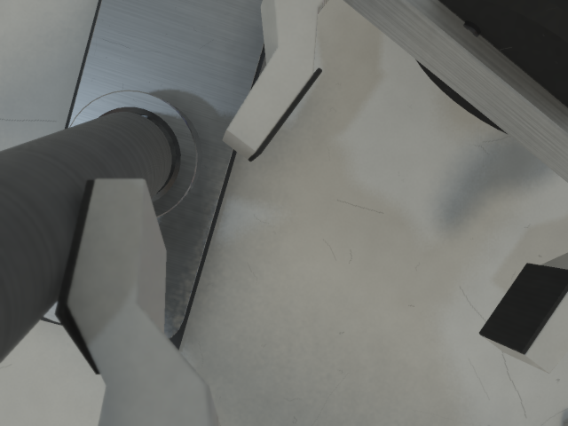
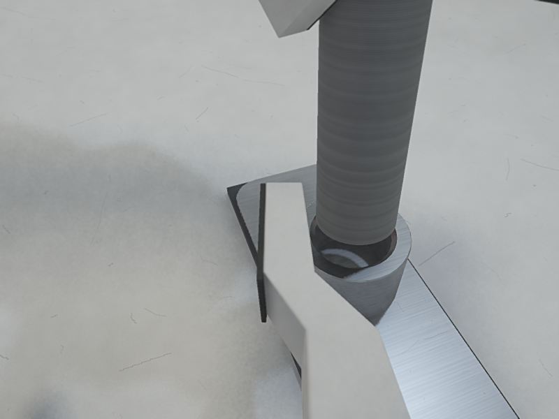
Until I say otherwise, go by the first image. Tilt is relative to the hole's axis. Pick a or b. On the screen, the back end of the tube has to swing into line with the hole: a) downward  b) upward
b

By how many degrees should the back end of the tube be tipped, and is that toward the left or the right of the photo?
4°, toward the right.

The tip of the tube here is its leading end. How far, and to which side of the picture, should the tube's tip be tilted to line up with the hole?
4° to the left

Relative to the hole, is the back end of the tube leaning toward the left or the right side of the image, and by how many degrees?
Toward the left side, 4 degrees
